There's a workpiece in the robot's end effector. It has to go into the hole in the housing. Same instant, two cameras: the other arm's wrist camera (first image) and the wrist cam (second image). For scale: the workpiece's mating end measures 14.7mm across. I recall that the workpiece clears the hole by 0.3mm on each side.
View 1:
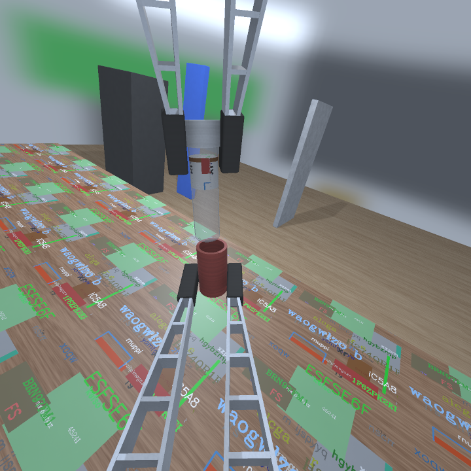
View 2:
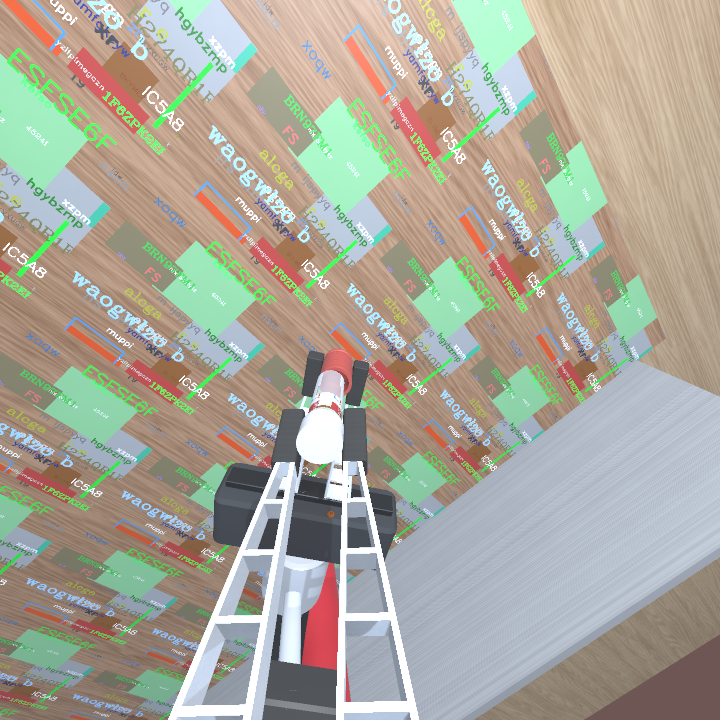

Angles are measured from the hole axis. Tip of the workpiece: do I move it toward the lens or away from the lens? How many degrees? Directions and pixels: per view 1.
Away from the lens, 2°
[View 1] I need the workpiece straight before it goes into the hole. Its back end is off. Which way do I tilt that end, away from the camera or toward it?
Toward the camera.
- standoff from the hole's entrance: 4.8 mm
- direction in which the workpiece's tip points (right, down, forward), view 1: [-0.01, 0.89, 0.45]
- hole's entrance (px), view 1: (211, 245)
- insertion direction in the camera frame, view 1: [-0.01, 0.87, 0.49]
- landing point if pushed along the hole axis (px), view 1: (207, 243)
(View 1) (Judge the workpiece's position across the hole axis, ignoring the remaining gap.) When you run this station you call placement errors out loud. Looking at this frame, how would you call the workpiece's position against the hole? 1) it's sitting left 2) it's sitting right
1
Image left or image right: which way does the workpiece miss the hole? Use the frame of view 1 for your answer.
Image left
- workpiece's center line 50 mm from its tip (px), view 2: (322, 427)
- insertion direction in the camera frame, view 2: [-0.01, -0.35, 0.94]
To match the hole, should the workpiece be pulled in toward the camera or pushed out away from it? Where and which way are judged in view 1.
Pulled in
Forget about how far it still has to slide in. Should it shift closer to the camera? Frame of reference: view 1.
Yes
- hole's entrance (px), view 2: (335, 383)
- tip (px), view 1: (207, 237)
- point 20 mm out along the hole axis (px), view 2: (332, 399)
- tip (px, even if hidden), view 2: (330, 382)
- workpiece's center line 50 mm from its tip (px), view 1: (203, 149)
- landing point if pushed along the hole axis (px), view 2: (331, 378)
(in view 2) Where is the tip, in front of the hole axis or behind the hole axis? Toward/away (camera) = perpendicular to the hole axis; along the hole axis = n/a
in front
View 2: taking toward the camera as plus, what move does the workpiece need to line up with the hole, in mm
-2.2 mm
